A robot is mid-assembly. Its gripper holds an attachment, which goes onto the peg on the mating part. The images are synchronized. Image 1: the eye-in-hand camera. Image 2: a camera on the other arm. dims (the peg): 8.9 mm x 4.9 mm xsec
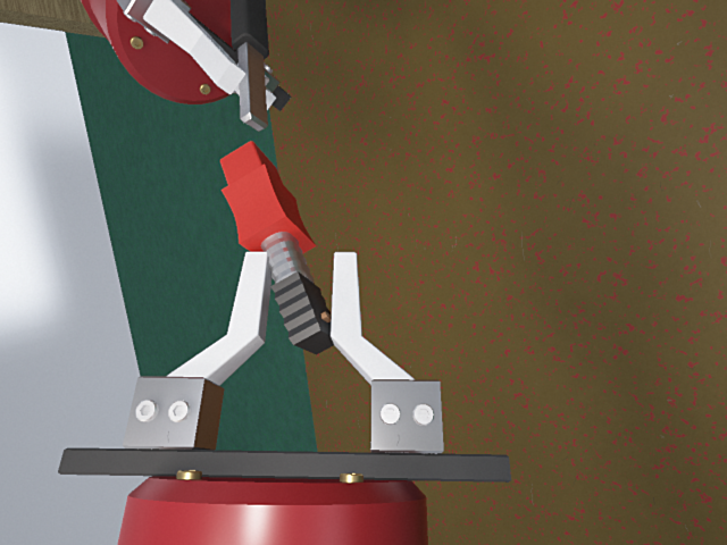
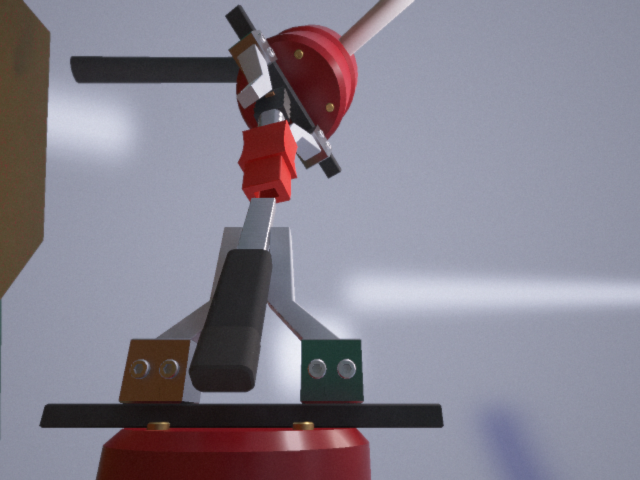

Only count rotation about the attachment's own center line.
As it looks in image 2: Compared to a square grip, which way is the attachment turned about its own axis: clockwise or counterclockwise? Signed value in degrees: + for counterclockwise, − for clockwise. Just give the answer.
-19

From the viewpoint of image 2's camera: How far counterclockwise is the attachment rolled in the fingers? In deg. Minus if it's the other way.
-19

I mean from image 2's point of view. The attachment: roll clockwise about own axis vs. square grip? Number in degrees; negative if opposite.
19

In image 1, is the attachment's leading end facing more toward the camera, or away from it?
Away
